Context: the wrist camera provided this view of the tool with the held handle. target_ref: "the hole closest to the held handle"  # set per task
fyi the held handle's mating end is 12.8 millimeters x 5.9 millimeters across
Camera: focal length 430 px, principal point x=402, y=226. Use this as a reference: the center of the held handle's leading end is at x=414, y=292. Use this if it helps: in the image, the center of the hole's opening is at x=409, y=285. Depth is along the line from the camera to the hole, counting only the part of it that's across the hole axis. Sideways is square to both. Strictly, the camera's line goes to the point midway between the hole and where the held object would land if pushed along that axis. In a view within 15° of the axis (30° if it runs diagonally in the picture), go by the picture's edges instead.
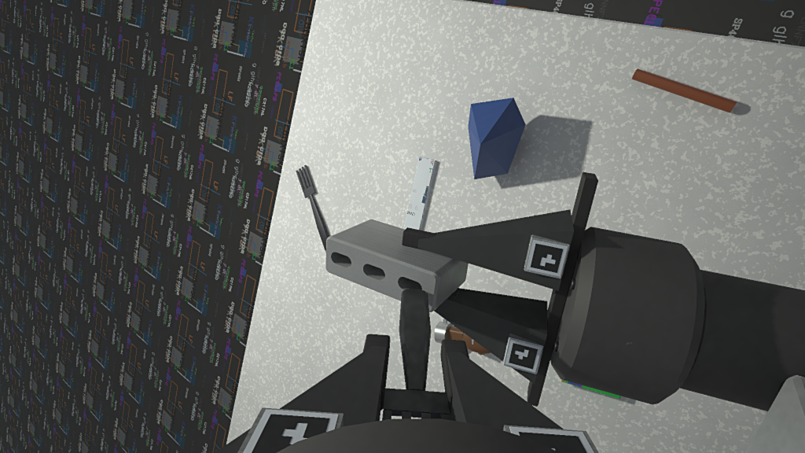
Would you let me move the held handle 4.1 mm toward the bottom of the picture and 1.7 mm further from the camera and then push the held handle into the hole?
Not yet. That move goes the wrong way. Tilt the held handle's rear end 16° toward the top of the picture and 25° further from the camera, pivoting on its leading end. Roll it 4° clockwise, as seen from its rear end. Shift the held handle 4.1 mm toward the top of the picture and 1.7 mm further from the camera. Then slide it straight in.
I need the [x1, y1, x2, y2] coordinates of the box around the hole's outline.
[397, 276, 422, 294]
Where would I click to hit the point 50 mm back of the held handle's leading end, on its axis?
x=415, y=341
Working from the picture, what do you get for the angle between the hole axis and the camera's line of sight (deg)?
38°
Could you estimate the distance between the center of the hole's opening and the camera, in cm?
21.6 cm
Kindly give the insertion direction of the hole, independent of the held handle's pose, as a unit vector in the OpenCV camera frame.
[0.51, -0.26, 0.82]
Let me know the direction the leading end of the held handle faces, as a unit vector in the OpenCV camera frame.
[0.02, -0.22, 0.98]
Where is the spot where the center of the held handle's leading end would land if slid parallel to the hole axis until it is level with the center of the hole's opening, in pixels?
x=416, y=290
